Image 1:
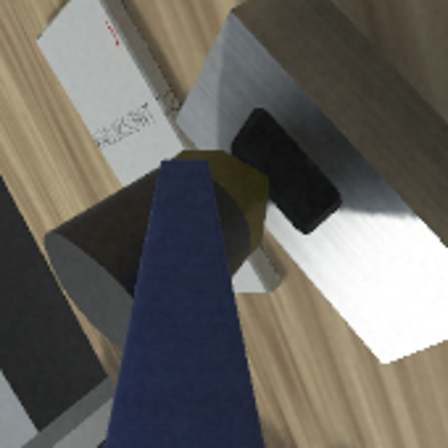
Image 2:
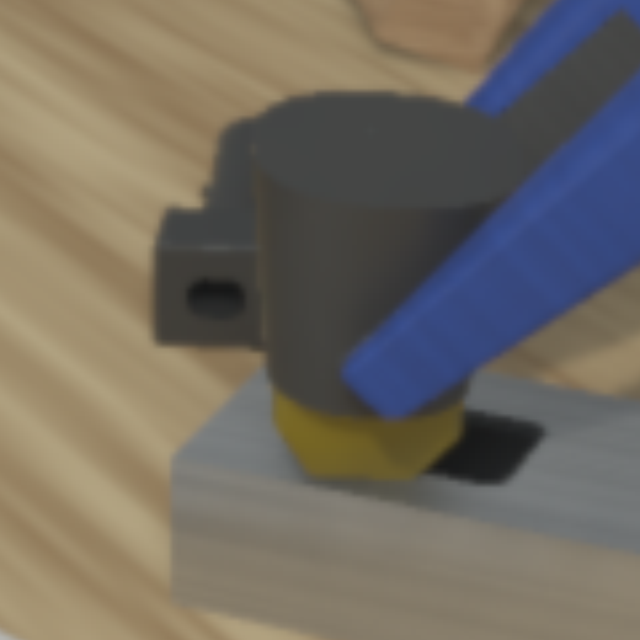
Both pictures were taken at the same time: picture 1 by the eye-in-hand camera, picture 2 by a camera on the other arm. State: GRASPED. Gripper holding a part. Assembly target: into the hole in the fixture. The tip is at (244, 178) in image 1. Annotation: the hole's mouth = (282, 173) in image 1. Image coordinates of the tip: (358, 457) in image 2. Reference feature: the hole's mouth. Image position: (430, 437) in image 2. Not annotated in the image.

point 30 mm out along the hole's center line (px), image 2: (441, 121)
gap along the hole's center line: 0.6 mm
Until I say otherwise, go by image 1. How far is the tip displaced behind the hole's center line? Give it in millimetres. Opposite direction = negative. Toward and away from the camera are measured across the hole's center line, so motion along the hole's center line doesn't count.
+8.0
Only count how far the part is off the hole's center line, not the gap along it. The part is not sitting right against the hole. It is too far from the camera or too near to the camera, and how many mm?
Too far from the camera, by 8.0 mm.
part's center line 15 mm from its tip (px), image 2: (372, 306)
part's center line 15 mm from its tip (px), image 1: (177, 236)
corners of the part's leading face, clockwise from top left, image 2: (301, 435), (410, 439), (416, 480), (305, 475)
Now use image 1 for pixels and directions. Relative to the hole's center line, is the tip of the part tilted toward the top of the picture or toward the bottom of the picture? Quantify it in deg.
up, 5 degrees
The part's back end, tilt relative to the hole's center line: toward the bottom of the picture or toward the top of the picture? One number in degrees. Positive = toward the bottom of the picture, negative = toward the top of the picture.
+5
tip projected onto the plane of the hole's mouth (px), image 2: (358, 464)
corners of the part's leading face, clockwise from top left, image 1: (220, 148), (268, 177), (267, 207), (221, 179)
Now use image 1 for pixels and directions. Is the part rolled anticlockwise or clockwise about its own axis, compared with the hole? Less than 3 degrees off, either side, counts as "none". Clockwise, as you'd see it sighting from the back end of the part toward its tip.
anticlockwise
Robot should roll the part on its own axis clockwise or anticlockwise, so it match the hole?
clockwise
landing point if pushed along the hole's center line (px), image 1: (246, 176)
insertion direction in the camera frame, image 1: [0.73, -0.51, 0.46]
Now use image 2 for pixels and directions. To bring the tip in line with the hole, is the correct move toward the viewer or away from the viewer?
away
